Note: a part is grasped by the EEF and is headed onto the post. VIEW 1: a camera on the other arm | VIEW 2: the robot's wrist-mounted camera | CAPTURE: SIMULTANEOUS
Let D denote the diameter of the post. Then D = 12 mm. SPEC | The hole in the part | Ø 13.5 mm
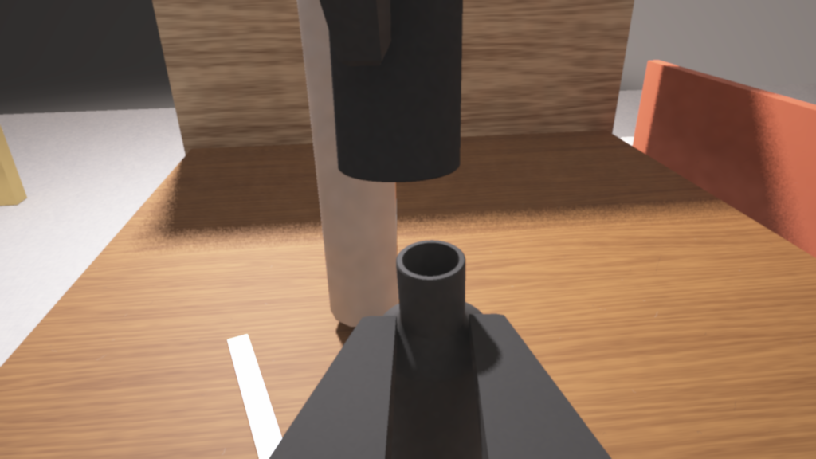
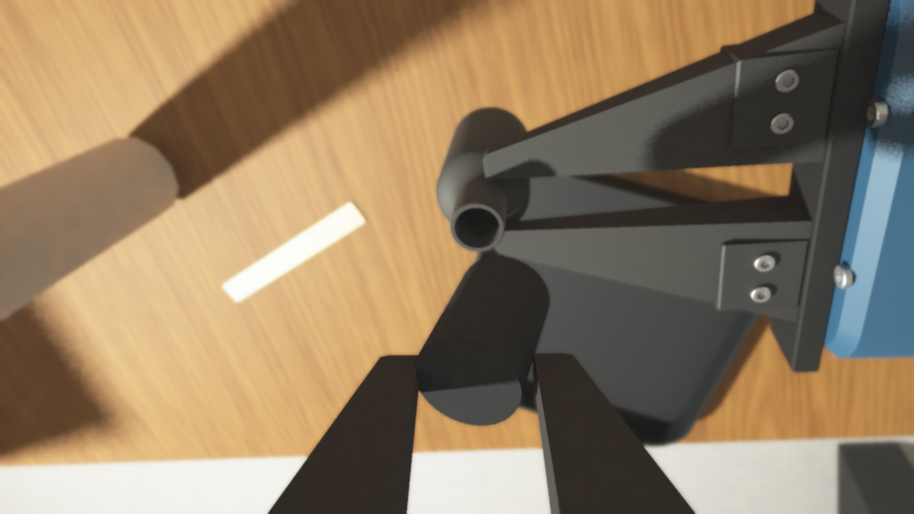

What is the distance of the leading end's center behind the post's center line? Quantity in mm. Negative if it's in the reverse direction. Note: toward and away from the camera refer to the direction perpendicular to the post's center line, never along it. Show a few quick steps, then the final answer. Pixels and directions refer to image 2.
Image 2: leading end at (504, 295), post at (477, 228)
Image 1: leading end at (399, 166), post at (430, 258)
Let g be the gap along the axis, d the offset away from image 2's camera, and s the offset to the right in image 2
s ≈ 7.0 mm
In image 2 it looks 11.4 mm out along the axis: 0.46 g + 0.88 d - 0.05 s = 11.4
In image 1 it looks 13.0 mm out along the axis: 0.81 g + 0.13 d - 0.57 s = 13.0
Solving: g = 20.6 mm, d = 2.6 mm
Answer: +2.6

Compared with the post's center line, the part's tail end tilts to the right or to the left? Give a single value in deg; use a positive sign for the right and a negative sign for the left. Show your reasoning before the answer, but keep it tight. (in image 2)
Leading end at (504, 295)
20 mm back along its center line: (475, 363)
If it were straight, that would be at (500, 366)
The difference has a component of 25.5 px to the left
At about 6.39 px/mm, that's 25.5 / 6.39 = 4.0 mm
Its tail end leans asin(4.0 / 20) = 12° that way, so its leading end points to the right
Answer: -12

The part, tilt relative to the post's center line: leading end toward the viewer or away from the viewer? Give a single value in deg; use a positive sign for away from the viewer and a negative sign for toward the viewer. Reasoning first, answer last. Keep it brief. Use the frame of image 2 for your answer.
Leading end at (504, 295)
20 mm back along its center line: (475, 363)
If it were straight, that would be at (500, 366)
The difference has a component of 1.7 px away from the viewer
At about 4.91 px/mm, that's 1.7 / 4.91 = 0.3 mm
Its tail end leans asin(0.3 / 20) = 1° that way, so its leading end points toward the viewer
Answer: -1
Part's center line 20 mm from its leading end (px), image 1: (395, 11)
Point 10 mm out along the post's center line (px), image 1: (429, 208)
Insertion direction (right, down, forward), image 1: [0.05, 0.84, 0.53]
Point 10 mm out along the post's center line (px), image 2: (473, 251)
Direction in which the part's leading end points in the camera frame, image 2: [0.30, -0.48, 0.82]
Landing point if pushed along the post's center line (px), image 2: (508, 242)
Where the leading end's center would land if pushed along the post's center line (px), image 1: (406, 282)
